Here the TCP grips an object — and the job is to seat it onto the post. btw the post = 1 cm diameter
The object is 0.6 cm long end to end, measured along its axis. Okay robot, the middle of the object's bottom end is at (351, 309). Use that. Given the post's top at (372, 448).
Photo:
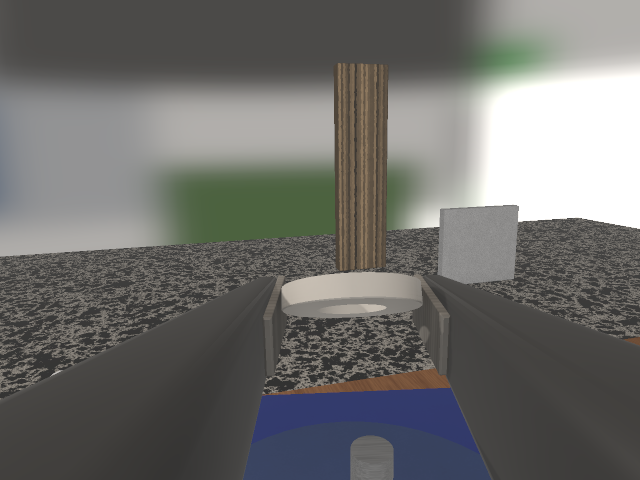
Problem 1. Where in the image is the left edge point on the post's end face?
(350, 447)

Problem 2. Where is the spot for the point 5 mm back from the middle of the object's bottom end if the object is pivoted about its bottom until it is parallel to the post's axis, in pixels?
(351, 291)

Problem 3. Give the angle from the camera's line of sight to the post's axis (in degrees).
54°

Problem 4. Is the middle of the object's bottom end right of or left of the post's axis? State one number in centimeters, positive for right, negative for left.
-0.50

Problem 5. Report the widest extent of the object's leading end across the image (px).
141 px

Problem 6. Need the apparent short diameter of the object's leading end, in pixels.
19 px

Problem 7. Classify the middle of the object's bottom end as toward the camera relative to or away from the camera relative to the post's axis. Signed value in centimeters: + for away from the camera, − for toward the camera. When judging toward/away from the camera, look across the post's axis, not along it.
+1.97

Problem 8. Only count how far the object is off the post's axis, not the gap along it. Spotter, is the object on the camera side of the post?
No

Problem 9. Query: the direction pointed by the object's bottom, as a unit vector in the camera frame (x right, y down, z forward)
[0.04, 0.96, -0.28]

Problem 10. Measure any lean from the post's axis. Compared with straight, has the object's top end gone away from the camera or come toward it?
Away

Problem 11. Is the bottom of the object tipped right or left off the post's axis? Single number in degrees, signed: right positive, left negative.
+4

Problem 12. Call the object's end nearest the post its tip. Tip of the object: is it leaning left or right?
Right.

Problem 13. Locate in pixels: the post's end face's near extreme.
(372, 463)

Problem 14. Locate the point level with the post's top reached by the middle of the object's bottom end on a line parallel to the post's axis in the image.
(352, 401)

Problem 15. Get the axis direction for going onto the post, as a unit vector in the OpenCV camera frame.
[0.02, 0.98, 0.20]

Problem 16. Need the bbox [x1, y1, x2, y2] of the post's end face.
[350, 435, 393, 463]

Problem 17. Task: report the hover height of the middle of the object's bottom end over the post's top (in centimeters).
2.69 cm

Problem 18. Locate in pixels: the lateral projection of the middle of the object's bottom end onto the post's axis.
(372, 341)
